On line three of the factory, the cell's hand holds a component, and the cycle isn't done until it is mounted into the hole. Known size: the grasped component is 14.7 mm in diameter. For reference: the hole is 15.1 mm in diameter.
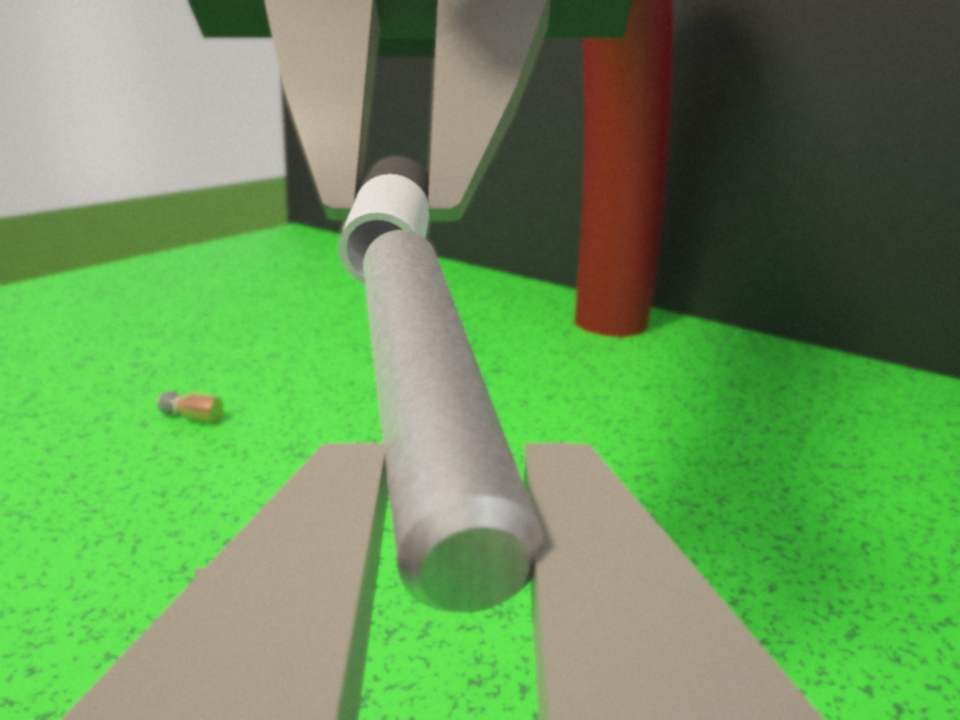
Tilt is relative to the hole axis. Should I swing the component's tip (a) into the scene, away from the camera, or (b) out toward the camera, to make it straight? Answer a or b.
b
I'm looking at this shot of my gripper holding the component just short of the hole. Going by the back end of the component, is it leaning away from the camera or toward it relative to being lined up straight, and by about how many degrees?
Toward the camera, 9.5°
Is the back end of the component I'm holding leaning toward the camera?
Yes.
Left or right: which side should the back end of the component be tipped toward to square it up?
Left
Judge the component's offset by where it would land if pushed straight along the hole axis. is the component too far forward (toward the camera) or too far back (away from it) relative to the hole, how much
too far forward, 6.8 mm
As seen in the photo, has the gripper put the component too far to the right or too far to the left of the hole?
It has put it too far to the right.
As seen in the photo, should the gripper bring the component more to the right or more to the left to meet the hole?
It should bring it more to the left.
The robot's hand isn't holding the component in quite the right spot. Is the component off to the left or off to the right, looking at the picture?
It's off to the right.
